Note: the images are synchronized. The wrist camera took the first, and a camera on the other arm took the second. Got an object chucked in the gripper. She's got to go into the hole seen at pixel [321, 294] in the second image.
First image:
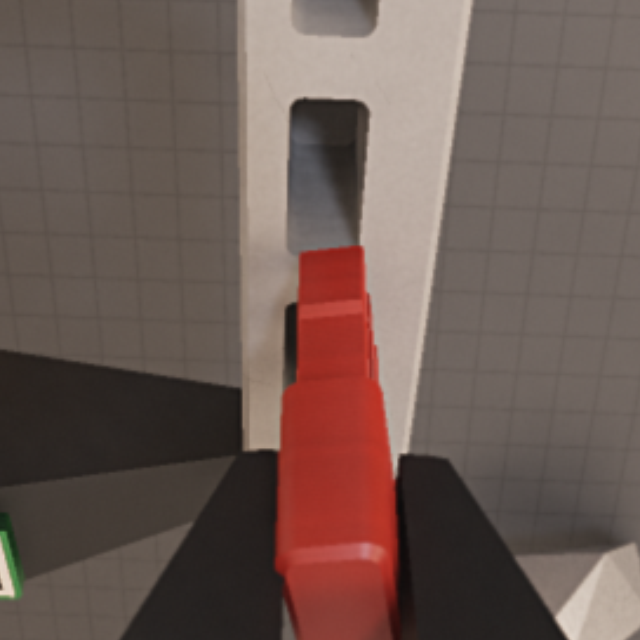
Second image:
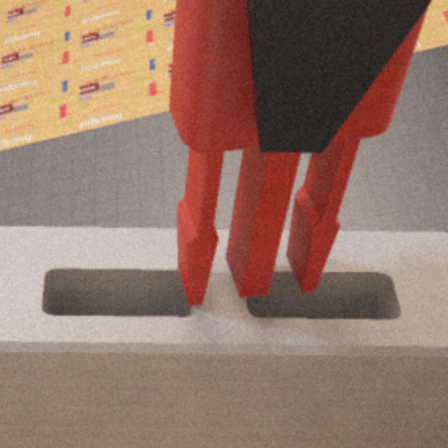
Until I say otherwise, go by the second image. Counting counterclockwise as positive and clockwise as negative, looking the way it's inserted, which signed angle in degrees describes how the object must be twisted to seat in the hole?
-10°

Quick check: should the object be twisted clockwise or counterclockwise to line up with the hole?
clockwise

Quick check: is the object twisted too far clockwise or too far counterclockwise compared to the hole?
counterclockwise

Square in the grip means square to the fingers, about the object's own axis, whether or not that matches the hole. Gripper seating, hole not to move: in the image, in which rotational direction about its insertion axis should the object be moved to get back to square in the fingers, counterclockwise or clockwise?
Clockwise

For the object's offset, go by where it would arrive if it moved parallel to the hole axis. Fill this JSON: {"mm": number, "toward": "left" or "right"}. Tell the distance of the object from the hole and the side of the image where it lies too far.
{"mm": 10.4, "toward": "left"}

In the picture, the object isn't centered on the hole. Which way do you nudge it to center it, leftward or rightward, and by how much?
Rightward, 10.4 mm
